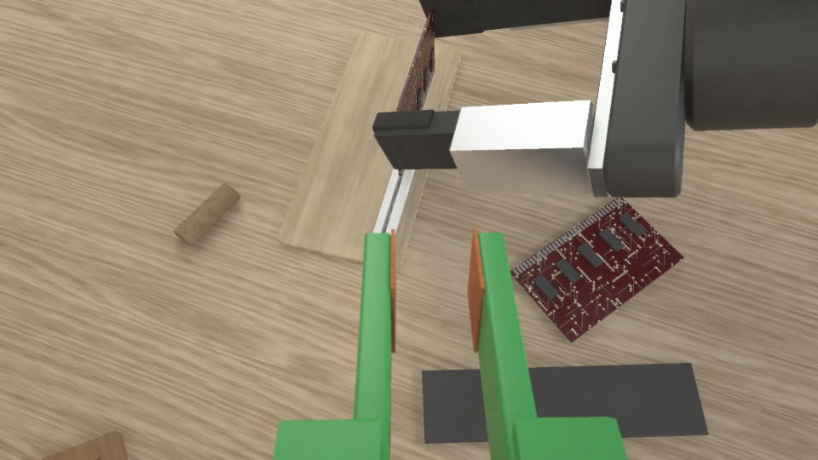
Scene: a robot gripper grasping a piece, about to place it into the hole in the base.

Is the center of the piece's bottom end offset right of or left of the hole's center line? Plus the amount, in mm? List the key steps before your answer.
Leading end at [417, 120], hole at [401, 173]
Gap along the axis ≈ 3.9 mm
Pushed straight in, it lands at [417, 125]
Its miss has a component of 16.7 px right
Scale that way ≈ 1.95 px/mm
Offset = 16.7 / 1.95 = 8.6 mm
Answer: 8.6 mm right
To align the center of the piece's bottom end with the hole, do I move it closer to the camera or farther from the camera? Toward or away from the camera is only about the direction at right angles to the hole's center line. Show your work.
Leading end at [417, 120], hole at [401, 173]
Gap along the axis ≈ 3.9 mm
Pushed straight in, it lands at [417, 125]
Its miss has a component of 47.6 px farther from the camera
Scale that way ≈ 1.59 px/mm
Offset = 47.6 / 1.59 = 29.9 mm
Answer: closer
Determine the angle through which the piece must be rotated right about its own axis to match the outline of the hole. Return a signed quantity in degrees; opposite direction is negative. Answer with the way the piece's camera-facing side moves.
0
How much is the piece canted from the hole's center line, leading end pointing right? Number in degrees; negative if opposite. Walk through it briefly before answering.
Leading end at [417, 120]
30 mm back along its center line: [415, 80]
If it were straight, that would be at [417, 80]
The difference has a component of 2.2 px left
At about 2.09 px/mm, that's 2.2 / 2.09 = 1.1 mm
Its rear end leans asin(1.1 / 30) = 2° that way, so its leading end points right
Answer: 2
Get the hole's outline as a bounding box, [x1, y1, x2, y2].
[381, 119, 420, 233]
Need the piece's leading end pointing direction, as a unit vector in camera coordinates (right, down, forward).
[0.05, 0.50, 0.87]
